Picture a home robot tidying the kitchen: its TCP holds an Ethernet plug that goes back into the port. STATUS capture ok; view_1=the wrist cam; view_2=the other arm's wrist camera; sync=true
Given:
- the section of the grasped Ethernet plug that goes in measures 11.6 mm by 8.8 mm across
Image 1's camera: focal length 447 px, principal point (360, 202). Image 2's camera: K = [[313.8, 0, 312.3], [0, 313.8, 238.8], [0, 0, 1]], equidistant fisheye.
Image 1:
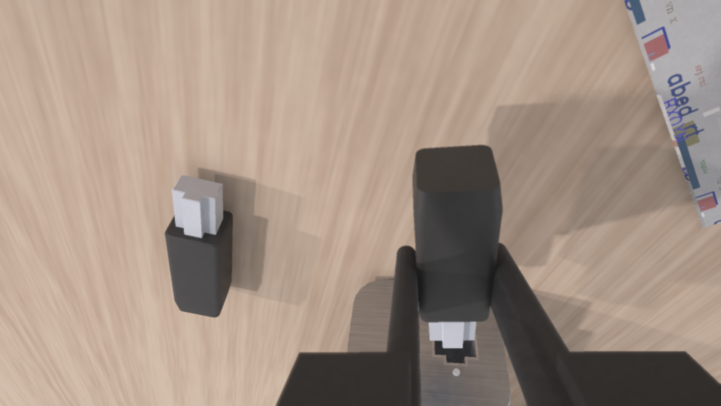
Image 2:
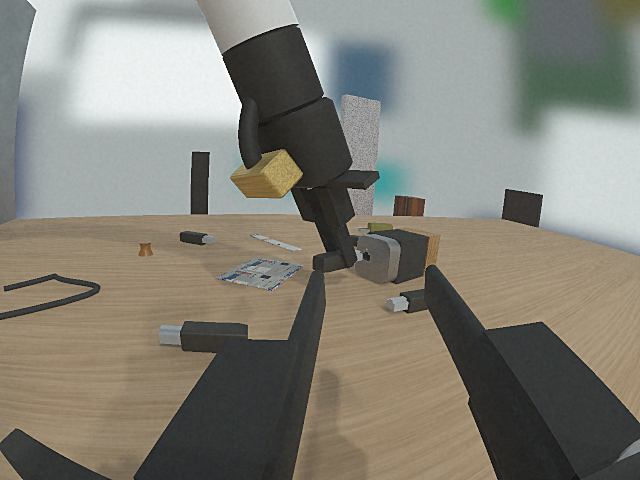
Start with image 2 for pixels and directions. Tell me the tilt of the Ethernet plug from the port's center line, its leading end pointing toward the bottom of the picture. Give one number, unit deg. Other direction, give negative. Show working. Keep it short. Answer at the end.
Leading end at (358, 255)
50 mm back along its center line: (322, 263)
If it were straight, that would be at (320, 261)
The difference has a component of 1.7 px toward the bottom of the picture
At about 1.1 px/mm, that's 1.7 / 1.1 = 1.5 mm
Its rear end leans asin(1.5 / 50) = 2° that way, so its leading end points toward the top of the picture
Final answer: -2
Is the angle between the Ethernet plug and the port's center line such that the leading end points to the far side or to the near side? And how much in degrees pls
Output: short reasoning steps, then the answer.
If it were straight, the Ethernet plug would be seen about 45° from end-on
It's seen about 41° from end-on
Its rear end leans 45 - 41 = 4° to the near side, so its leading end points to the far side
Final answer: 4° to the far side
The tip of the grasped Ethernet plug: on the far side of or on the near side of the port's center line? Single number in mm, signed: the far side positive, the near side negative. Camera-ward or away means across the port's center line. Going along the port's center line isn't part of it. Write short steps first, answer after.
Image 2: leading end at (358, 255), port at (365, 257)
Image 1: leading end at (450, 329), port at (454, 345)
Let g be the gap along the axis, d the offset away from image 2's camera, and s the offset downward in image 2
s ≈ -2.7 mm
In image 2 it looks 7.4 mm out along the axis: 0.69 g + 0.73 d = 7.4
In image 1 it looks -1.8 mm across the axis (right is positive): 0.82 d - 0.57 s = -1.8
Solving: g = 15.0 mm, d = -4.1 mm
Final answer: -4.1
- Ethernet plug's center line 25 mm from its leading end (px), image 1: (452, 272)
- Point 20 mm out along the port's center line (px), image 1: (462, 307)
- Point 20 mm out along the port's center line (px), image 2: (352, 259)
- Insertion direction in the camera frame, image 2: [0.79, -0.08, 0.61]
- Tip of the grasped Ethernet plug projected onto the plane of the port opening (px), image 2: (368, 254)
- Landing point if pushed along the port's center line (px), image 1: (445, 357)
